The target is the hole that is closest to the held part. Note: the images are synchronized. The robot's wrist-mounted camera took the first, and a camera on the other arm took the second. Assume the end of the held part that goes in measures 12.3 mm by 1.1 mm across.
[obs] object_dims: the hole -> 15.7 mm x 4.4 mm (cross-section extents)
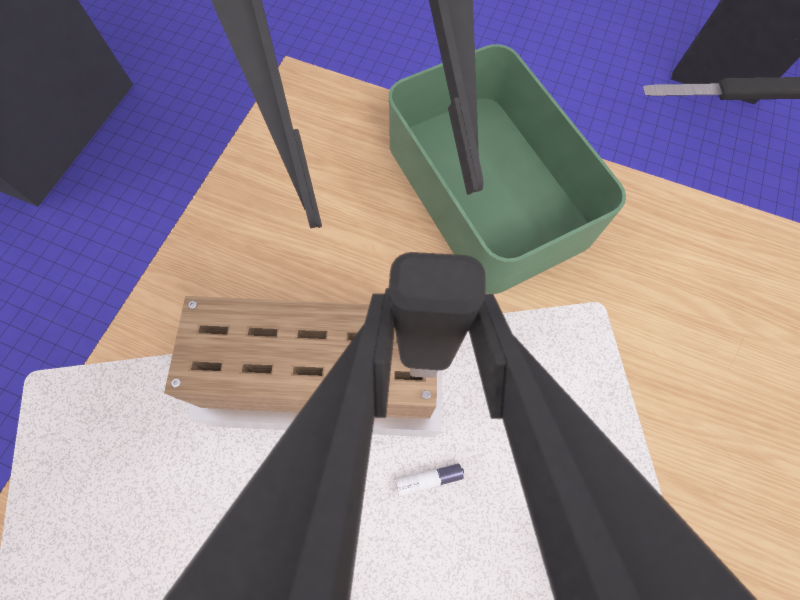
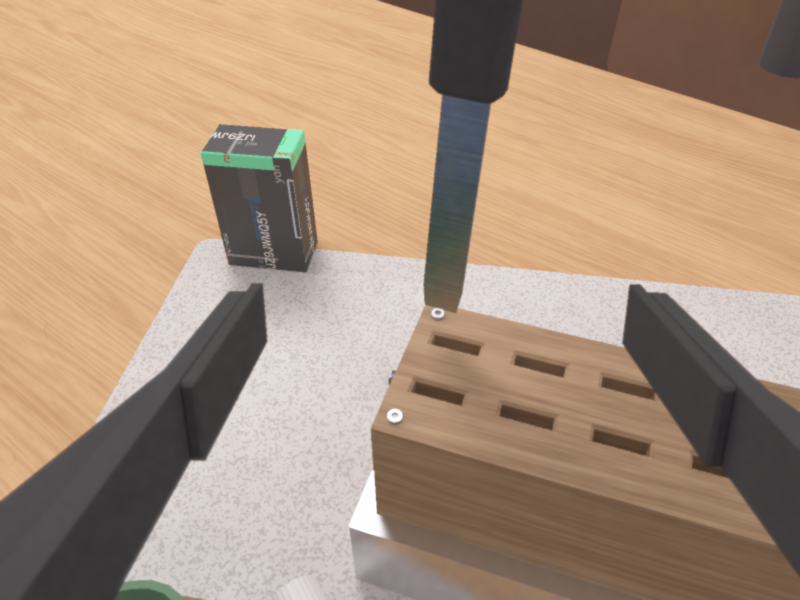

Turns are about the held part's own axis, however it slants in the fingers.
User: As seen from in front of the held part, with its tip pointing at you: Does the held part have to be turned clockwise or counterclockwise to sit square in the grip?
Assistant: clockwise
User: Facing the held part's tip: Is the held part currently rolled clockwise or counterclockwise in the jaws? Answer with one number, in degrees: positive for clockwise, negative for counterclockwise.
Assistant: -4
